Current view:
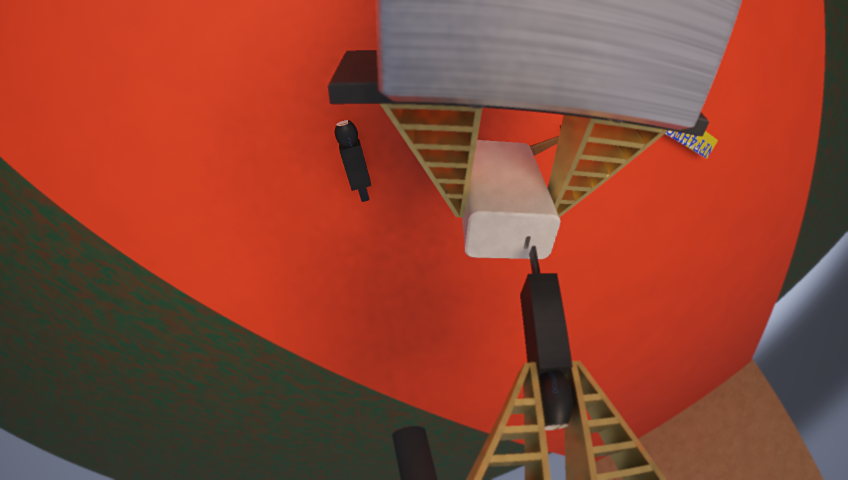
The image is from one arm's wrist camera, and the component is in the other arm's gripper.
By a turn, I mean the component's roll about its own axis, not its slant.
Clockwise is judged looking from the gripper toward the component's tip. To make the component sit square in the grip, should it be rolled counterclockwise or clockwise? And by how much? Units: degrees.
clockwise, 2°

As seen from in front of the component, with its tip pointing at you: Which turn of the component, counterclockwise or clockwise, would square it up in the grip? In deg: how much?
counterclockwise, 2°
